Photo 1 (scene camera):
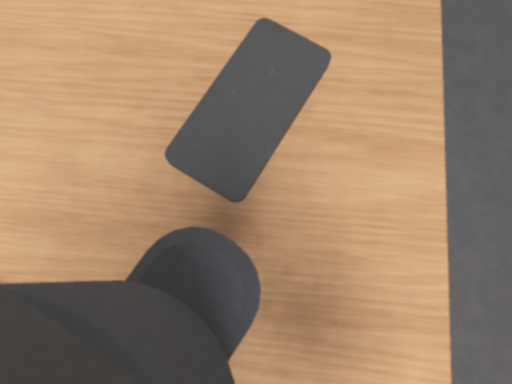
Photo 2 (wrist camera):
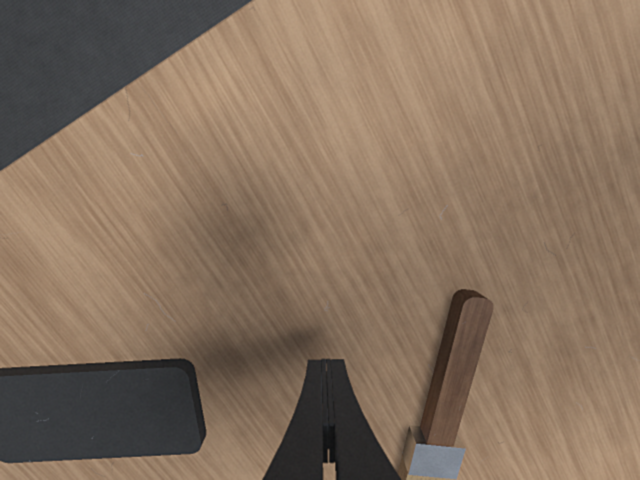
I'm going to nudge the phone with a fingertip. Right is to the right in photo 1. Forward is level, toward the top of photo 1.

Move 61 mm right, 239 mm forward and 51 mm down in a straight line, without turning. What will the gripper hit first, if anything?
The phone
